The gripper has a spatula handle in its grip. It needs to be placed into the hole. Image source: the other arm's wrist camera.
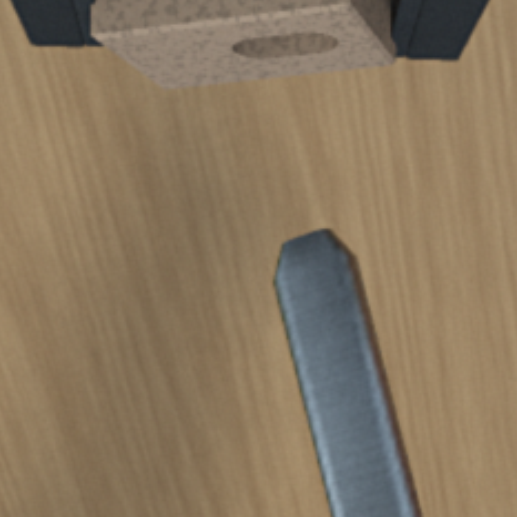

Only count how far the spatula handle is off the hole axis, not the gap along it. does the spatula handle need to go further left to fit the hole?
yes
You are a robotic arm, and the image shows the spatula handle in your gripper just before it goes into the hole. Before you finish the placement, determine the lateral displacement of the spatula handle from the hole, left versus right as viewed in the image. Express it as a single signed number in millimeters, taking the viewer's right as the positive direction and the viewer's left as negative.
+2.5 mm
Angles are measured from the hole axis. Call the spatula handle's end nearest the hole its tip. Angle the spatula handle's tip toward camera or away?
toward
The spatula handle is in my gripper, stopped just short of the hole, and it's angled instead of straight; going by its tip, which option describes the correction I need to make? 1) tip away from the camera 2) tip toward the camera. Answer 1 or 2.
2
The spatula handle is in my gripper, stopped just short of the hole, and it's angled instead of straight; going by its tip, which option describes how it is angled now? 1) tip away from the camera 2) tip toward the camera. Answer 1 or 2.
1
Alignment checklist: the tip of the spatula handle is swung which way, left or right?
left
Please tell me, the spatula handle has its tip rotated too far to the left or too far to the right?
Too far to the left.
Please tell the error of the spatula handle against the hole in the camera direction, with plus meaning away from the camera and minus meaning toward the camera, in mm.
+3.3 mm
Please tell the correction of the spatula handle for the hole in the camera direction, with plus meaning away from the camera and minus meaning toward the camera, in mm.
-3.3 mm
